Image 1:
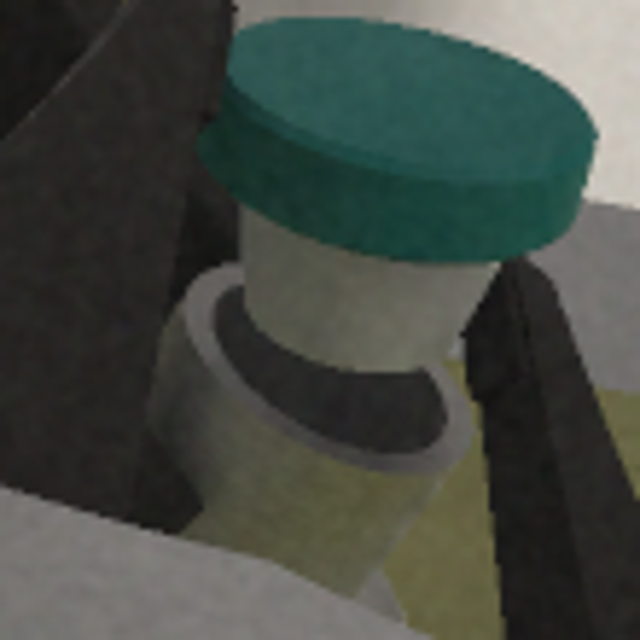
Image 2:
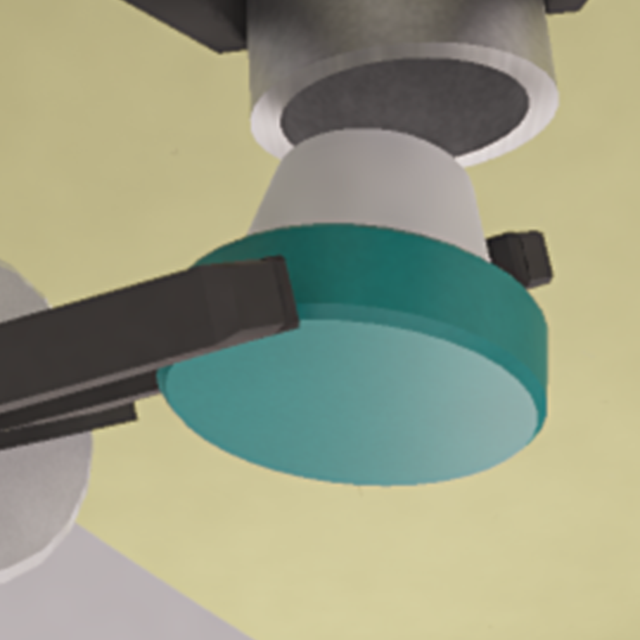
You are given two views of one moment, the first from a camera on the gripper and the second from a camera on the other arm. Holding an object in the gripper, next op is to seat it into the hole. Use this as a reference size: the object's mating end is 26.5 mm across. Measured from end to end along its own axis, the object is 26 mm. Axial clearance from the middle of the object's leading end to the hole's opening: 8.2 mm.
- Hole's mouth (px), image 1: (331, 365)
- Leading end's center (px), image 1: (350, 315)
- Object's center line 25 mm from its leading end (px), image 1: (404, 94)
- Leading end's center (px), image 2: (373, 191)
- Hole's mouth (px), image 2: (405, 117)
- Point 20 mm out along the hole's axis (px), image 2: (422, 294)
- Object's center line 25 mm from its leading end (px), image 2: (351, 405)
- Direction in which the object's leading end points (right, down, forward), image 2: [0.08, -0.82, 0.56]
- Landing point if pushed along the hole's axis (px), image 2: (367, 121)
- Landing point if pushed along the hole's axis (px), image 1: (310, 374)
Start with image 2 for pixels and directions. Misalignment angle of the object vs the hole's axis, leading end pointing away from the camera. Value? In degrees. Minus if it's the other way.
15
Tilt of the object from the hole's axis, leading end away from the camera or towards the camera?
Away
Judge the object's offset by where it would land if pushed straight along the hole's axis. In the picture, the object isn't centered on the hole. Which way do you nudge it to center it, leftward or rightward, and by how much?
Rightward, 4.1 mm
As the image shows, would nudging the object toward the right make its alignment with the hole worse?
No
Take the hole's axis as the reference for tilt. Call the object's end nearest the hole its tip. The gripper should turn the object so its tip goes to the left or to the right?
So the tip goes to the left.
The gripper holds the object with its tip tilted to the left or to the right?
The tip is tilted to the right.
